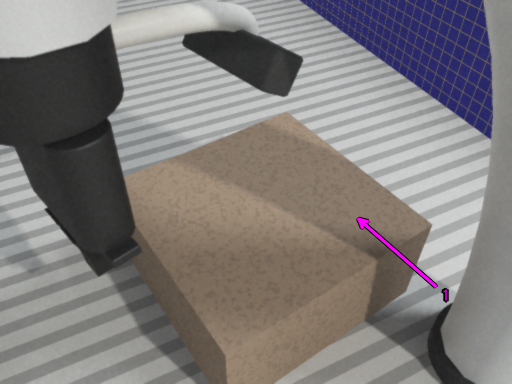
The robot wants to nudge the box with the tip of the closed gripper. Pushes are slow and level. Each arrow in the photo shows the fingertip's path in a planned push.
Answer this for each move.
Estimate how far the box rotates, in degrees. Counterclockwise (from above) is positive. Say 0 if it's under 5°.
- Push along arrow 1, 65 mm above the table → 18
